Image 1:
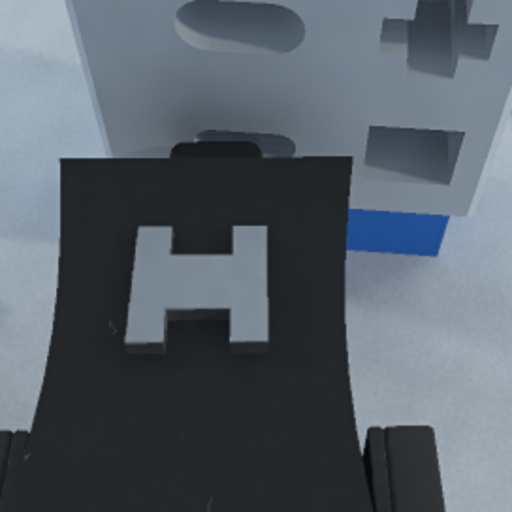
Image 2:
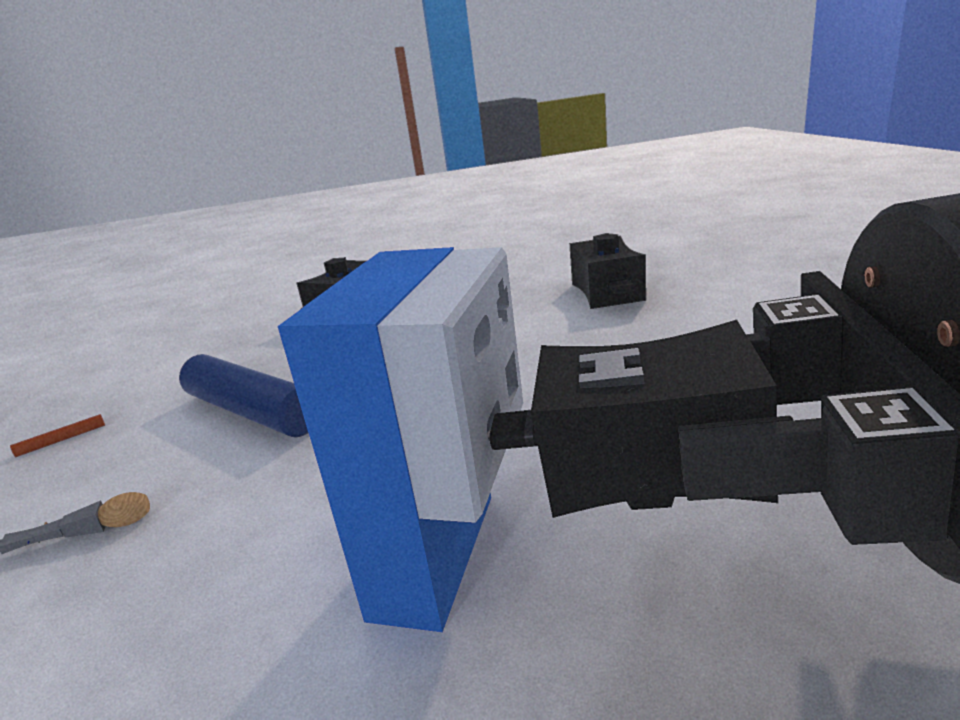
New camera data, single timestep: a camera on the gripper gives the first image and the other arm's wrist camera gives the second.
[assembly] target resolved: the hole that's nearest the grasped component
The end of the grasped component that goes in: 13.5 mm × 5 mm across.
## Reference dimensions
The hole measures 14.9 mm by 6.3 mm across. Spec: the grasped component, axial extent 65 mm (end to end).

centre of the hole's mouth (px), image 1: [244, 145]
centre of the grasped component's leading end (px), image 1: [216, 152]
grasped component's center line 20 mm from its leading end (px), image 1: [211, 266]
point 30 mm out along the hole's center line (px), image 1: [219, 336]
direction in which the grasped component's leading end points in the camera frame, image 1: [-0.01, -0.75, 0.66]
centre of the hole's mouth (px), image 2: [493, 419]
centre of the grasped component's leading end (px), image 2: [493, 431]
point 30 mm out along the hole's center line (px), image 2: [607, 422]
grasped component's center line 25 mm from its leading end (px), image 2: [589, 421]
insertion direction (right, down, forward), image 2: [-0.96, 0.01, 0.28]
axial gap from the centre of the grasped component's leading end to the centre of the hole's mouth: 0.0009 m
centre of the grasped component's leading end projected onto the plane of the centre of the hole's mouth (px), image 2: [490, 431]
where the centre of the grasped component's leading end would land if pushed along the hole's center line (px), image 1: [217, 147]
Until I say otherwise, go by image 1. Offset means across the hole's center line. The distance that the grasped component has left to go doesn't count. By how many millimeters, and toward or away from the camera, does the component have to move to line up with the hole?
1.5 mm toward the camera.
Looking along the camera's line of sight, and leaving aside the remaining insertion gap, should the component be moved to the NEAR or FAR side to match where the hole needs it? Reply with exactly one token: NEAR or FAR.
NEAR
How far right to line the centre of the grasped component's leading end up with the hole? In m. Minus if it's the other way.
0.0040
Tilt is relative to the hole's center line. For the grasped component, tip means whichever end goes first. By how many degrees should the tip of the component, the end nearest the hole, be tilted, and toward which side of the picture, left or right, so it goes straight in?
4.9° to the right
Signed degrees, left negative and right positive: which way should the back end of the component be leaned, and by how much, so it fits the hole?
-4.9°
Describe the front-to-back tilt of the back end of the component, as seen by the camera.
Leaning toward the camera
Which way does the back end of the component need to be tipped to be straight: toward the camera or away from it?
The back end needs to be tipped away from the camera.
